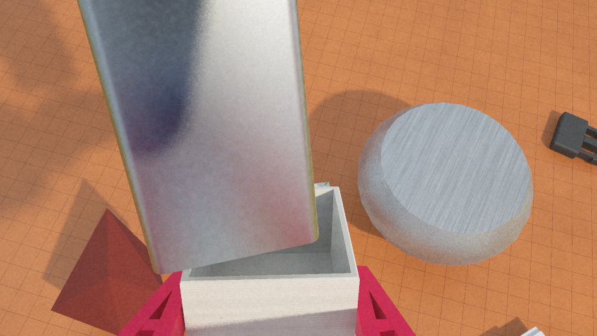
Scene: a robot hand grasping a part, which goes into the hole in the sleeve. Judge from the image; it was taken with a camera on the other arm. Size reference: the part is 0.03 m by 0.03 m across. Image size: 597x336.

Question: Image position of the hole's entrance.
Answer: (270,227)
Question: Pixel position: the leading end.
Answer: (230,214)
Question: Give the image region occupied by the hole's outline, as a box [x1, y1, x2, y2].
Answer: [188, 188, 351, 277]
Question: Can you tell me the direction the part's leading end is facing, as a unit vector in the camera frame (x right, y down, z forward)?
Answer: [0.10, 0.88, 0.46]
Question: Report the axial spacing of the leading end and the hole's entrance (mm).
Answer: 8.7 mm
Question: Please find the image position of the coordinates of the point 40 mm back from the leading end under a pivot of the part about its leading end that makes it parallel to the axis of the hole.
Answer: (217,10)
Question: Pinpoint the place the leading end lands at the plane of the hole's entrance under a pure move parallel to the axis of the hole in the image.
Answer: (232,248)
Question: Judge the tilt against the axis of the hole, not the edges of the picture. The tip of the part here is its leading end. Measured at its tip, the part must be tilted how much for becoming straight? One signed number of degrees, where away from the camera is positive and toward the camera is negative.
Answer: +2°
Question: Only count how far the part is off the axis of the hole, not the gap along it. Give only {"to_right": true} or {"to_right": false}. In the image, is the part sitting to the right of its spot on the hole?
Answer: {"to_right": false}
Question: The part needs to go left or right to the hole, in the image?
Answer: Right
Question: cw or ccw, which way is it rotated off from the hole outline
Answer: ccw
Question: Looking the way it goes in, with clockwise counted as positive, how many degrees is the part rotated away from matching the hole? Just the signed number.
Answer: -10
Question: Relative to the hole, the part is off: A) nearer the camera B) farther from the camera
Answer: A
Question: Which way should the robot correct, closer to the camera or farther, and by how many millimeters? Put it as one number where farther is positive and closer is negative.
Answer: +6.9 mm
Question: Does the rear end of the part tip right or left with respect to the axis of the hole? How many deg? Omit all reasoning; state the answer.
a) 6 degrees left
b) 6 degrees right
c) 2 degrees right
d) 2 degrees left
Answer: a
